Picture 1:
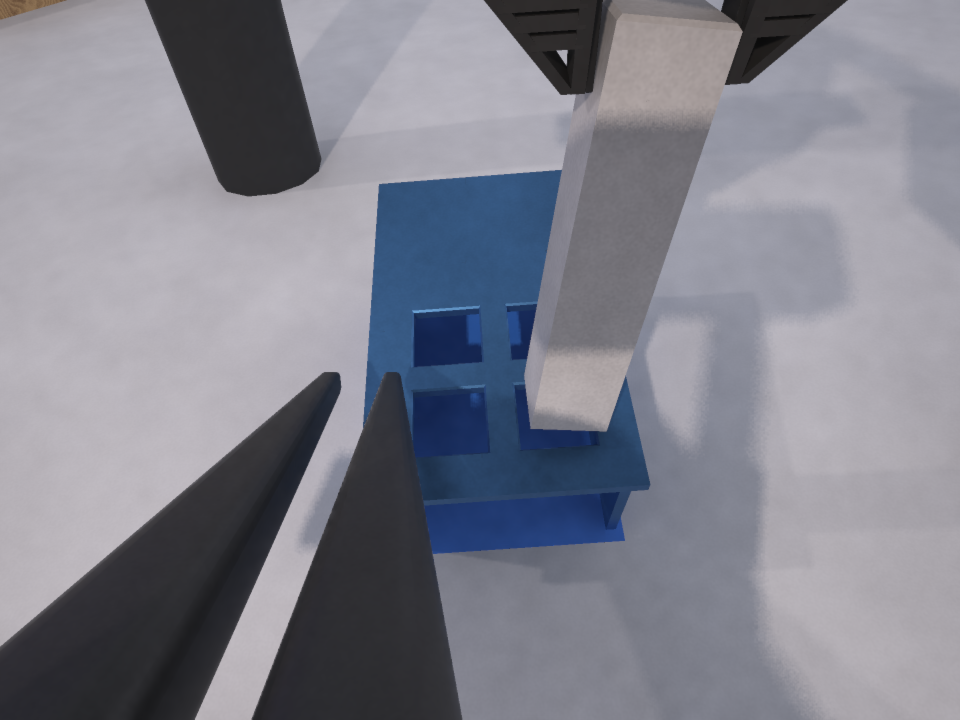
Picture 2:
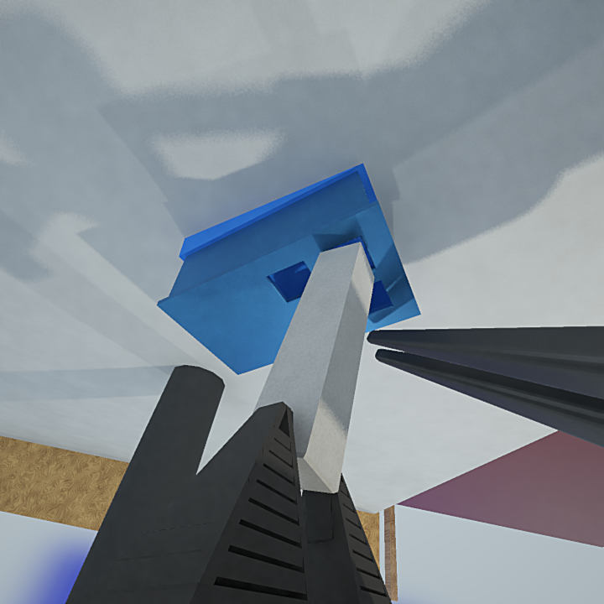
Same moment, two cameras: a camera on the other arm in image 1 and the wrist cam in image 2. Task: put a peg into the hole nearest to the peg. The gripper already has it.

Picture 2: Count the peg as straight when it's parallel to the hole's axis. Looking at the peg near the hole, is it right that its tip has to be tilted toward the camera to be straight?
Yes
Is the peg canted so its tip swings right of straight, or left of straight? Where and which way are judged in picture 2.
Right
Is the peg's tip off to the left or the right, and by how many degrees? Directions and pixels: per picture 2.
The right, 15°
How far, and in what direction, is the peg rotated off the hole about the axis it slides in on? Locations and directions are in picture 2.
2 degrees clockwise
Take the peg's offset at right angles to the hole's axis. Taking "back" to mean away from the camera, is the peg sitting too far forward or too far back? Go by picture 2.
too far forward
